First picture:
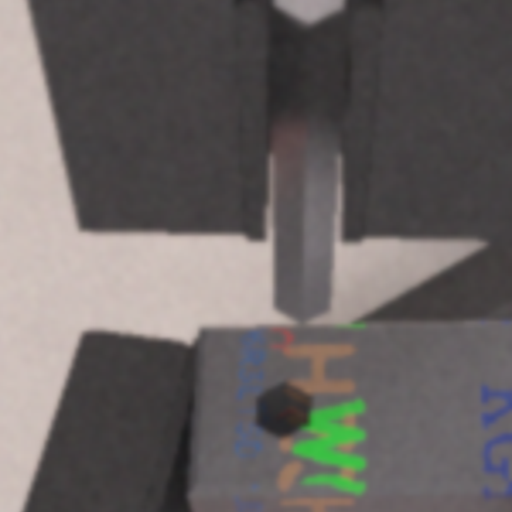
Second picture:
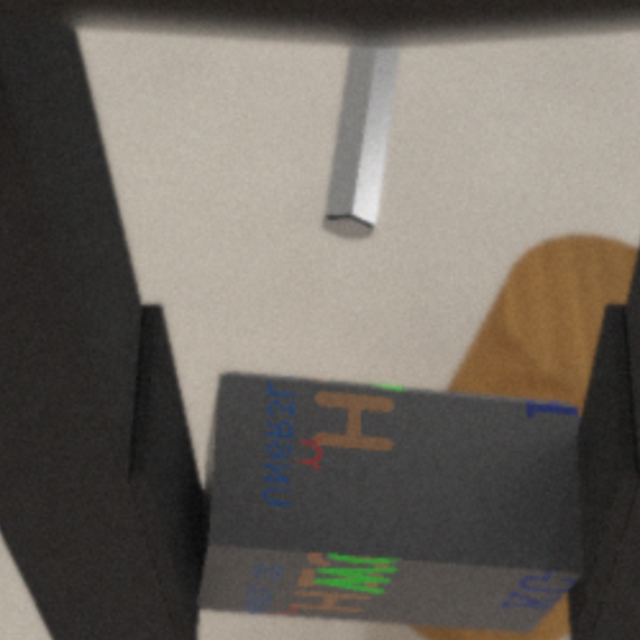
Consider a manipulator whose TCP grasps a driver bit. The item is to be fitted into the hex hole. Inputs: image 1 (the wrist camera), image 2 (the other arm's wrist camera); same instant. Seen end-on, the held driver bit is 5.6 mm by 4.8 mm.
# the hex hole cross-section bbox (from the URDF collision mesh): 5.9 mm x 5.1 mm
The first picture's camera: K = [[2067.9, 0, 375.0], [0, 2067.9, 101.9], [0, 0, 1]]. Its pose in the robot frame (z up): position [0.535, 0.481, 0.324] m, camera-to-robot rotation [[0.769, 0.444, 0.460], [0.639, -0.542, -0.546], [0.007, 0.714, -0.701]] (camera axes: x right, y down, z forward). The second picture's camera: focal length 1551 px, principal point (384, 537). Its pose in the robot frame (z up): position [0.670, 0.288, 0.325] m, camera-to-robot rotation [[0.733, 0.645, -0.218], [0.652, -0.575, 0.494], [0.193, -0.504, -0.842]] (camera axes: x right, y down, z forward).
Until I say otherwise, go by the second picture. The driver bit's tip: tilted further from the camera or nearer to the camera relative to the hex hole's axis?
Further
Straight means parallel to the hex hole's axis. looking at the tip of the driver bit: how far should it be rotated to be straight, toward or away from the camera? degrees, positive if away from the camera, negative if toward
-7°
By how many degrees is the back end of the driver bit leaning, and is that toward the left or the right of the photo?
6°, toward the right.
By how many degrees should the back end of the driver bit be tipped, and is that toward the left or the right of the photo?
6°, toward the left.
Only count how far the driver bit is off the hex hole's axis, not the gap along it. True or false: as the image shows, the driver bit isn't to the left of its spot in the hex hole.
True
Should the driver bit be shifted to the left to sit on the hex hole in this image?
Yes
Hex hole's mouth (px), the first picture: (283, 409)
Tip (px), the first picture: (302, 295)
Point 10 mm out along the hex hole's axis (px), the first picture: (273, 358)
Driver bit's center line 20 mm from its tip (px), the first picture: (304, 198)
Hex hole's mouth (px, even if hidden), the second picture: (306, 414)
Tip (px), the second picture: (347, 229)
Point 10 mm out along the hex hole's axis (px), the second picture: (310, 315)
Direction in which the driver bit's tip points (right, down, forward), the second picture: [-0.13, 0.96, -0.24]
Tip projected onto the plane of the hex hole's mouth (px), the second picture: (342, 421)
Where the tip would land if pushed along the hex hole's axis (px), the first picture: (319, 401)
